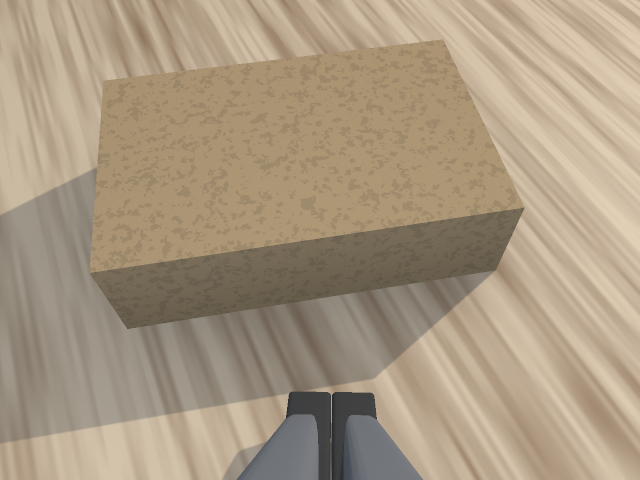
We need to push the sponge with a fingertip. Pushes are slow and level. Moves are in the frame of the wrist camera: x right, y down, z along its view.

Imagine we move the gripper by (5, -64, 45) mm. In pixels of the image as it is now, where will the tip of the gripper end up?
(344, 158)

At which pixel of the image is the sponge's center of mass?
(296, 173)

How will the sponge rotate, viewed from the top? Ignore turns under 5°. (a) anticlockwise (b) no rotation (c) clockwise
a

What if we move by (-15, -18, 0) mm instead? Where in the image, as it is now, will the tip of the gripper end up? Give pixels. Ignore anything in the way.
(269, 328)
